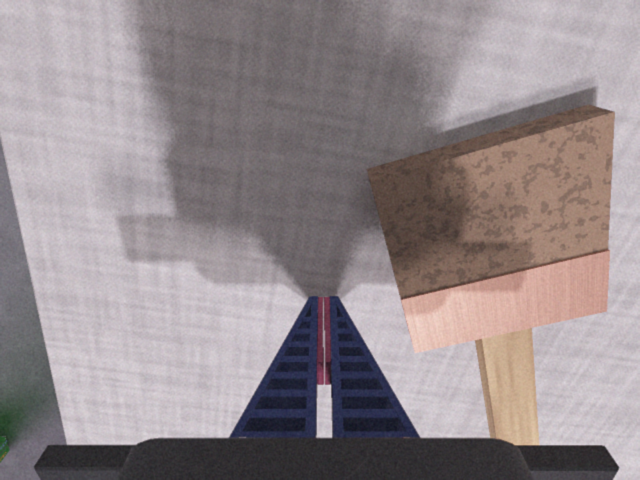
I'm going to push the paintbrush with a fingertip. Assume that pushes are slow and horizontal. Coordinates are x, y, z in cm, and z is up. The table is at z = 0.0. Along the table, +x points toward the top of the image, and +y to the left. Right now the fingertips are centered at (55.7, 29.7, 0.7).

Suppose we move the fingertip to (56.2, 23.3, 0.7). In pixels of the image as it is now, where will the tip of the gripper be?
(500, 296)

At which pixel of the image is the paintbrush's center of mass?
(498, 307)

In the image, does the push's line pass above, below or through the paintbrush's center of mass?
Above it

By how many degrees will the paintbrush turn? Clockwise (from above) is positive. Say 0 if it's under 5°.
16

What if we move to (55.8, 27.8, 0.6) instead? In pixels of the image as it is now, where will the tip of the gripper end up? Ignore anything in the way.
(376, 303)

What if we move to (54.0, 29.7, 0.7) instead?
(323, 341)
